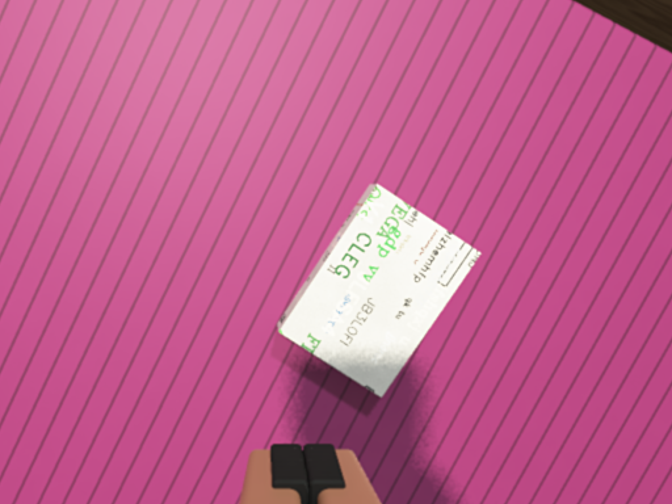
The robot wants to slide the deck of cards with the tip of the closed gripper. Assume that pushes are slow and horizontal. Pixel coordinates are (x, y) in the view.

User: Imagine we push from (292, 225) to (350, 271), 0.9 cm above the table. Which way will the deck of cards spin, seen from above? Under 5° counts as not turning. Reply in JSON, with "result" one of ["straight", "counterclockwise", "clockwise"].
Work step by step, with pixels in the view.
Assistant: In the view, it goes mostly right.
The center of mass is at (375, 289).
The push's line passes through the center of mass.
Pushing right, through the center of mass, slides it with almost no turn.
Answer: {"result": "straight"}
